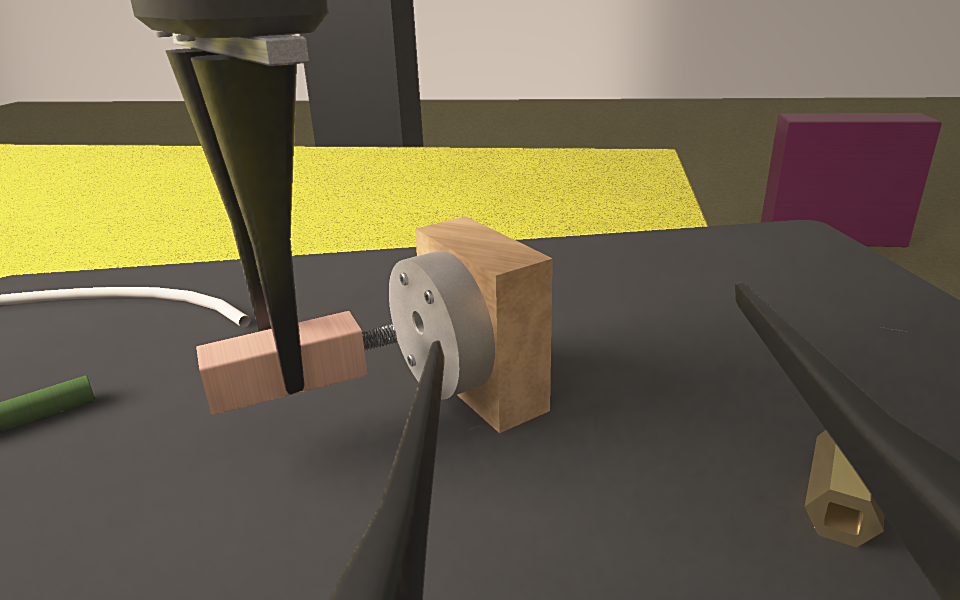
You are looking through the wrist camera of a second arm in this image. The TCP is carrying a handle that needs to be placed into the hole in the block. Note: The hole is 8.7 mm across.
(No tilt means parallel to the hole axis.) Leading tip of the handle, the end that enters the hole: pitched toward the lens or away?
Toward the lens
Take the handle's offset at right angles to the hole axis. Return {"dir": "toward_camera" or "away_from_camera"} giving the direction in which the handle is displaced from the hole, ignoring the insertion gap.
{"dir": "away_from_camera"}
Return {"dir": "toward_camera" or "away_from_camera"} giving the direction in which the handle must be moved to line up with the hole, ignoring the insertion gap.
{"dir": "toward_camera"}
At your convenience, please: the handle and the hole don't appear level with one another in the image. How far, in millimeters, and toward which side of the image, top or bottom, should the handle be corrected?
Toward the top, 1.3 mm
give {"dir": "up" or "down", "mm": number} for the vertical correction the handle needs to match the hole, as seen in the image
{"dir": "up", "mm": 1.3}
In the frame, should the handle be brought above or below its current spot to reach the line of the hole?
Above
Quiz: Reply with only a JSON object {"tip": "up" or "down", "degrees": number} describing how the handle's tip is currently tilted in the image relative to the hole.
{"tip": "down", "degrees": 4}
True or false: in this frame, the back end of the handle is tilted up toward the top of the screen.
True
